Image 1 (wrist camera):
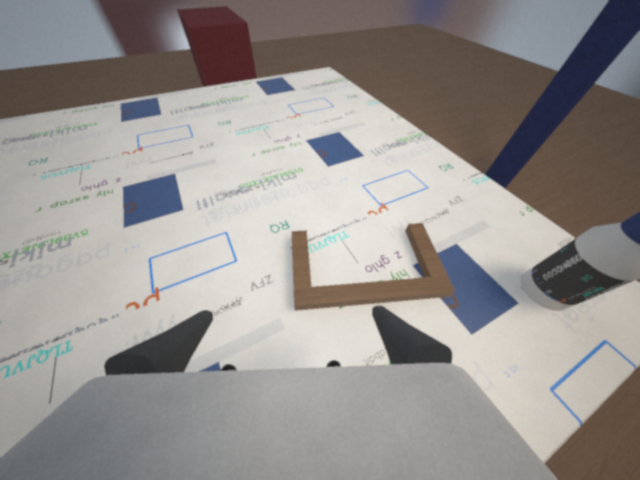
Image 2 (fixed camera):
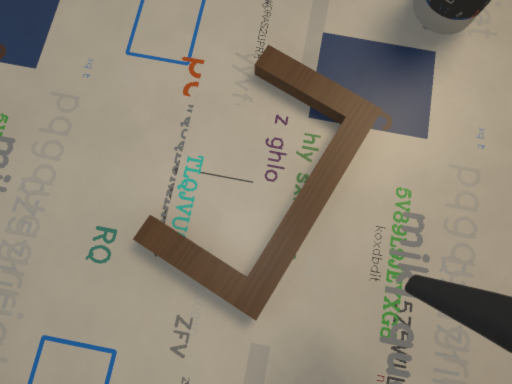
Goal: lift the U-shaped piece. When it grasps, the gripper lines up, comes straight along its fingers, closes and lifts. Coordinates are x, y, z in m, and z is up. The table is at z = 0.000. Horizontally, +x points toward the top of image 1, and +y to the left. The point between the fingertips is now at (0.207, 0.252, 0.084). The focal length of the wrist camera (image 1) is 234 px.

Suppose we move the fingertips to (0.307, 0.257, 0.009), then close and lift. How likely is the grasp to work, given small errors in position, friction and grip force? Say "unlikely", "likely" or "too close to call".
likely

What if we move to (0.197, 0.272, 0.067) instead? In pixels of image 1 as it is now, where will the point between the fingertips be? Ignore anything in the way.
(259, 340)

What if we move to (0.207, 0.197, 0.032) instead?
(372, 338)
